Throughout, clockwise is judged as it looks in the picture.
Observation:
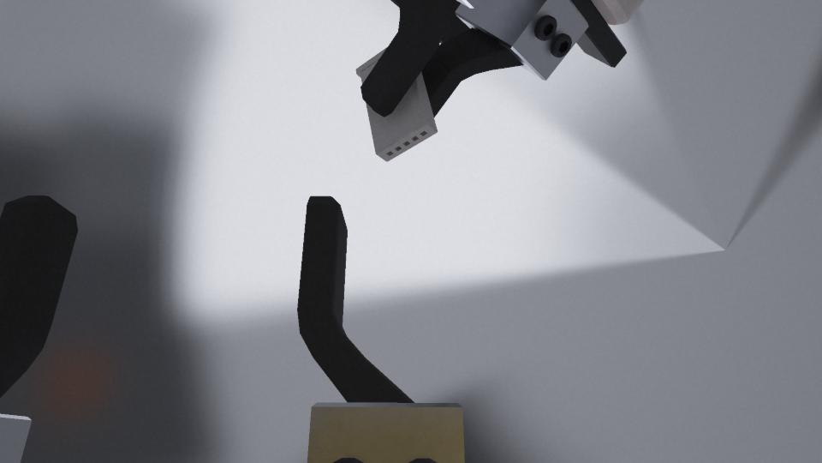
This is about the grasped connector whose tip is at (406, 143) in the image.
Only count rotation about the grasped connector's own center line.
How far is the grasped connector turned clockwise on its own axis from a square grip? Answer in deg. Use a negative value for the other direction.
+7
